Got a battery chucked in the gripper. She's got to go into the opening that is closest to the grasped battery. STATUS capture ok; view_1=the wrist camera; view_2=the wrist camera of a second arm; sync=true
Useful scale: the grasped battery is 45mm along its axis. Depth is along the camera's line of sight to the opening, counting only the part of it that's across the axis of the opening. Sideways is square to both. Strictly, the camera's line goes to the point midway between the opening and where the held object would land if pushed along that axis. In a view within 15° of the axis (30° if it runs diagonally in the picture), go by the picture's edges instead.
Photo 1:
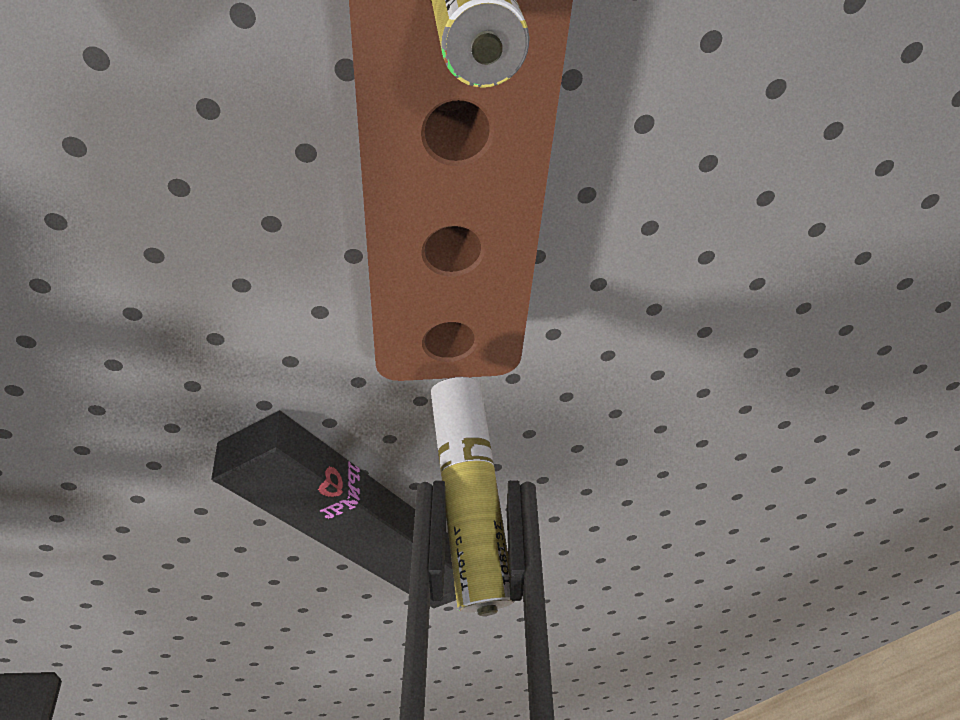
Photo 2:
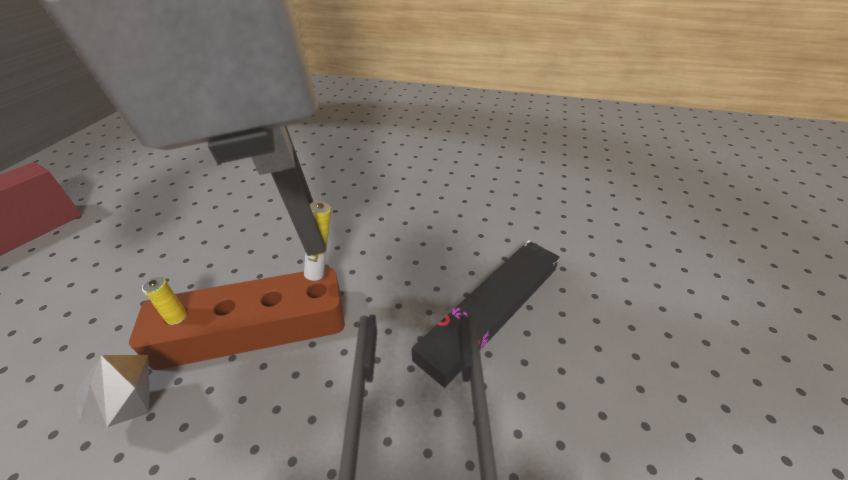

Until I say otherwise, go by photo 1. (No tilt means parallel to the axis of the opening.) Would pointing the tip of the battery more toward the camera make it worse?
Yes
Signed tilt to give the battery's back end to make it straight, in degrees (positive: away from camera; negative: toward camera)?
-15°
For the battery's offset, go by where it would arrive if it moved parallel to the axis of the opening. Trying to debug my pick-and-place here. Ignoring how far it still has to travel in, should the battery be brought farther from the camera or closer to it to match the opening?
Closer
